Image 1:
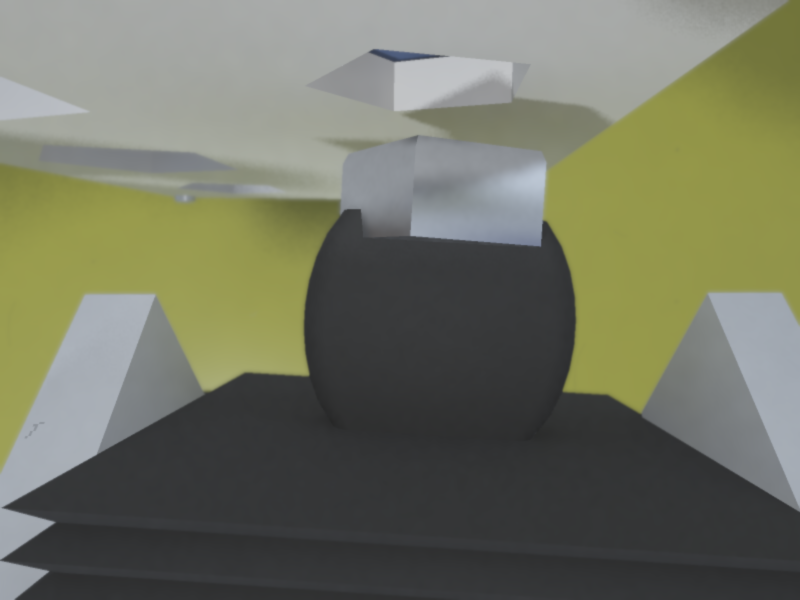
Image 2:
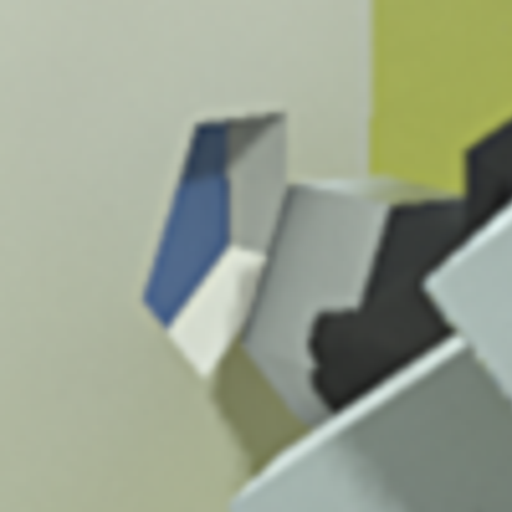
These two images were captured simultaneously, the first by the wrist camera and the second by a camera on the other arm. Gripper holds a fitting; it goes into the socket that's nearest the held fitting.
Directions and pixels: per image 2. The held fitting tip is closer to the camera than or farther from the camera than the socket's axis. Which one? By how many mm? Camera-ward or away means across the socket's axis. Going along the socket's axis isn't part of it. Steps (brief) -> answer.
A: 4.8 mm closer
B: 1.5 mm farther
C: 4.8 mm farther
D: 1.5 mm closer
Image 2: tip at (314, 288), socket at (225, 236)
Image 1: tip at (448, 159), socket at (422, 85)
Let g be the gap along the axis, d the offset away from image 2's camera, and s the offset downward in image 2
s ≈ 2.1 mm
In image 2 it looks 8.2 mm out along the axis: 0.88 g + 0.47 d = 8.2
In image 1 it looks 3.0 mm across the axis (right is positive): 0.86 d - 0.52 s = 3.0
Solving: g = 6.8 mm, d = 4.8 mm
=> C
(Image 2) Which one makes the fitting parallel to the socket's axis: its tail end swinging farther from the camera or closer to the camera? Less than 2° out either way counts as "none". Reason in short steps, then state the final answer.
If it were straight, the fitting would be seen about 64° from end-on
It's seen about 61° from end-on
Its tail end leans 64 - 61 = 3° closer to the camera, so its tip points farther from the camera
=> Farther
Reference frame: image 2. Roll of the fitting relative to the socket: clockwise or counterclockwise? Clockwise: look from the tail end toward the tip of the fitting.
Clockwise
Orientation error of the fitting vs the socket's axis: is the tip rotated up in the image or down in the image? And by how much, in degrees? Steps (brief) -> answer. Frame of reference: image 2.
Tip at (314, 288)
10 mm back along its center line: (419, 316)
If it were straight, that would be at (421, 319)
The difference has a component of 2.8 px up in the image
At about 12.4 px/mm, that's 2.8 / 12.4 = 0.2 mm
Its tail end leans asin(0.2 / 10) = 1° that way, so its tip points down in the image
=> Down, 1°
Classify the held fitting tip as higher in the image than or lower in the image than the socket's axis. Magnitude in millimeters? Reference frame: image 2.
Lower, 2.1 mm
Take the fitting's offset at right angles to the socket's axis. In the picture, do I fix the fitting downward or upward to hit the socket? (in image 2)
Fix it upward in the picture.
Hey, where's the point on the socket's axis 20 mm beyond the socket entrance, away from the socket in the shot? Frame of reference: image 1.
(419, 281)
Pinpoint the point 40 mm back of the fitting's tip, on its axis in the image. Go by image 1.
(426, 516)
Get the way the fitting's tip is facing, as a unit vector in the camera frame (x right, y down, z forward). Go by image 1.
[0.06, -1.00, -0.04]
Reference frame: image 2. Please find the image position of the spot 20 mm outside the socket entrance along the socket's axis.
(443, 298)
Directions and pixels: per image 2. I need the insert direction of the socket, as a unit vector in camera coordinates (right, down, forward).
[-0.89, -0.28, 0.35]
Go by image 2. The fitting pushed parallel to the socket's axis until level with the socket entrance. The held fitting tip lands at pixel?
(244, 268)
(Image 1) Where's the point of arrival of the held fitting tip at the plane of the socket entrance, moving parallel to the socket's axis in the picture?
(449, 96)
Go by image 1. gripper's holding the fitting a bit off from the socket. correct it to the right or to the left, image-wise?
to the left
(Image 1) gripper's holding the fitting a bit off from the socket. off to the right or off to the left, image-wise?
to the right
